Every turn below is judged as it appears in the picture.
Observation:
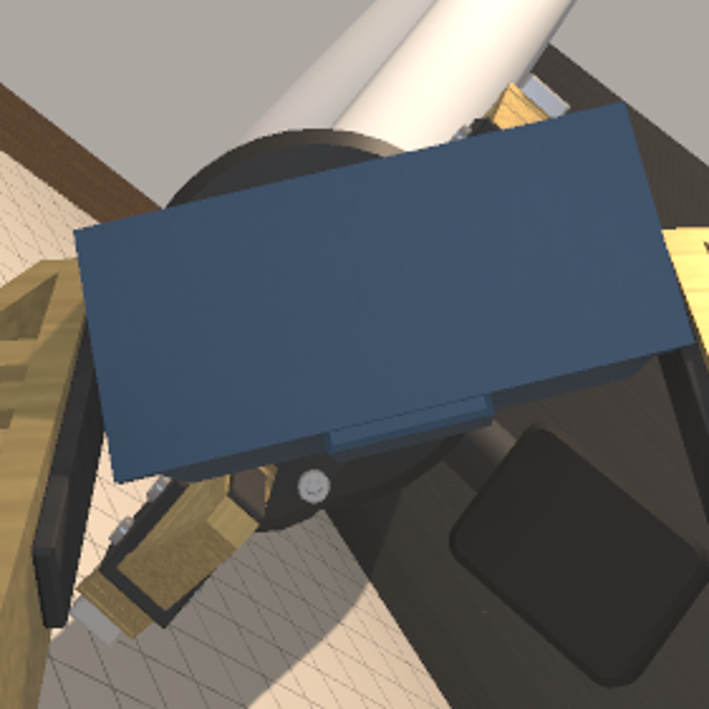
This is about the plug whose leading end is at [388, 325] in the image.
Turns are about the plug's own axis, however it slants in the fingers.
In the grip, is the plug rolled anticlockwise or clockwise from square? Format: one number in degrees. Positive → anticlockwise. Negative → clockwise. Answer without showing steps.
10
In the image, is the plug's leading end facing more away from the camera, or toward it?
Away
